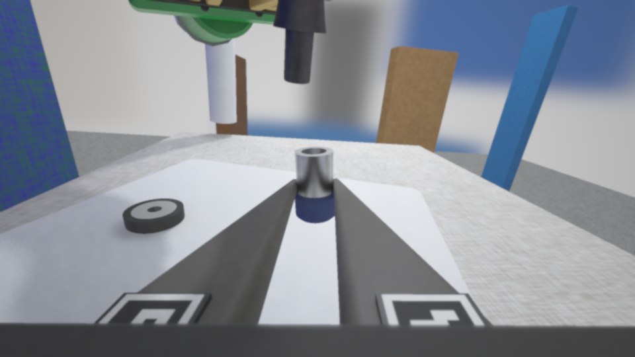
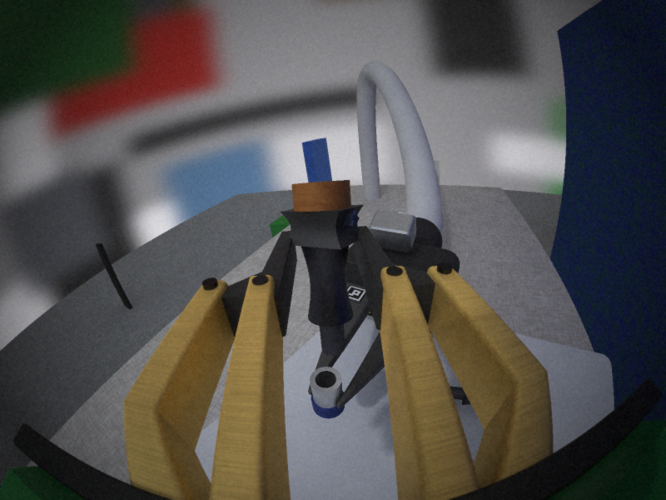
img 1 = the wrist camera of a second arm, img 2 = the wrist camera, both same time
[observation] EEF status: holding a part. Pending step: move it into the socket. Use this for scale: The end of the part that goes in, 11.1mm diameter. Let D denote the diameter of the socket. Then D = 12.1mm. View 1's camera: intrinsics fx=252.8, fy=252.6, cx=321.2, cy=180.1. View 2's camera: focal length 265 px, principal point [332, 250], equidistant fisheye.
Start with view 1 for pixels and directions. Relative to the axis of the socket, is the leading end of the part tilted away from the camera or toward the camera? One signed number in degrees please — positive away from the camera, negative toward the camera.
12.5
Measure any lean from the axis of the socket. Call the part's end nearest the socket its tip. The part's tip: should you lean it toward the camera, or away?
toward
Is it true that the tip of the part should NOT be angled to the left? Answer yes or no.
yes
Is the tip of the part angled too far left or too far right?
Too far left
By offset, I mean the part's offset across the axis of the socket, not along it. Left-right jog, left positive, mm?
-6.1 mm
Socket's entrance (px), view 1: [313, 151]
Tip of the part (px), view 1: [296, 80]
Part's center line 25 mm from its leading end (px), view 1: [301, 10]
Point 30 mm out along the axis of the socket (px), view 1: [311, 82]
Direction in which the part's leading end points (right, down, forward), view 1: [-0.12, 0.83, 0.54]
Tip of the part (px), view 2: [333, 349]
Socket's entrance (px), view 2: [325, 379]
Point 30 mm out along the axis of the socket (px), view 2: [322, 346]
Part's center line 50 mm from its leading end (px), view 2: [325, 247]
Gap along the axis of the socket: 30.8 mm
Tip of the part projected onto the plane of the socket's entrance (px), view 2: [335, 382]
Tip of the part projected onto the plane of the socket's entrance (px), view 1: [300, 151]
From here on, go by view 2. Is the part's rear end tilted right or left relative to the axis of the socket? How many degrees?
Left, 0.4°
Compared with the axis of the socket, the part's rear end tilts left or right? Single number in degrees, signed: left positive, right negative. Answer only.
0.4
